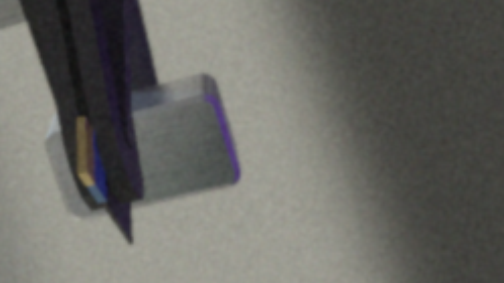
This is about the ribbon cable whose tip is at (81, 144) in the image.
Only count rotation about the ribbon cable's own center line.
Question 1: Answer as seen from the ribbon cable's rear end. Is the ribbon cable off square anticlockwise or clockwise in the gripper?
Anticlockwise
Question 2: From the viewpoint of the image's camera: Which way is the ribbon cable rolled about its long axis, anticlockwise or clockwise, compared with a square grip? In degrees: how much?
7 degrees clockwise
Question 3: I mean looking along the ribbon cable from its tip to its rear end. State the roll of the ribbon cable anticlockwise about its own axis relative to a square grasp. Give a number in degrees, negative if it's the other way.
-7
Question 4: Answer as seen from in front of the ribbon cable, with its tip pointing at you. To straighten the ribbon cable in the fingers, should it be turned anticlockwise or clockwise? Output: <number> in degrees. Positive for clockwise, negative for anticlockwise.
-7
